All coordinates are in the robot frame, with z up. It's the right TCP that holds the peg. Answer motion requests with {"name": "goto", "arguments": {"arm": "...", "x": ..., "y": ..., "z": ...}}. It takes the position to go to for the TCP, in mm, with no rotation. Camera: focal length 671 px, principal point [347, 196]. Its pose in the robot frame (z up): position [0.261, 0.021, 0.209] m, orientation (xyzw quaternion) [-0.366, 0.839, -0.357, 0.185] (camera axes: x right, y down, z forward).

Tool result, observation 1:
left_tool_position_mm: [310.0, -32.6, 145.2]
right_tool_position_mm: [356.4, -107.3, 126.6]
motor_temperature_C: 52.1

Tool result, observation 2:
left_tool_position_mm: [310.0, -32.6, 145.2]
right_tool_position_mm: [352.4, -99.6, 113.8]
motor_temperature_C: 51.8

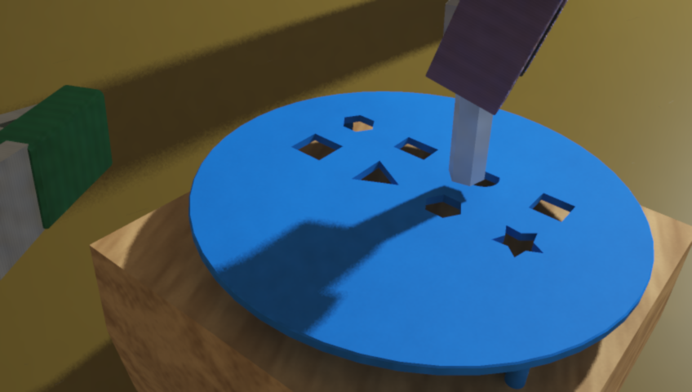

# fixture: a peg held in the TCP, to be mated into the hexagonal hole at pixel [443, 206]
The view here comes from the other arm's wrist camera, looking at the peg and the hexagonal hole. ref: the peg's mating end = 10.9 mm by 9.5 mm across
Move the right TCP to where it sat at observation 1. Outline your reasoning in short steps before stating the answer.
Now at [352.4, -99.6, 113.8]
Move by [4.0, -7.7, 12.8]
x: 352.4 + 4.0 = 356.4
y: -99.6 - 7.7 = -107.3
z: 113.8 + 12.8 = 126.6
So: {"name": "goto", "arguments": {"arm": "right", "x": 356.4, "y": -107.3, "z": 126.6}}
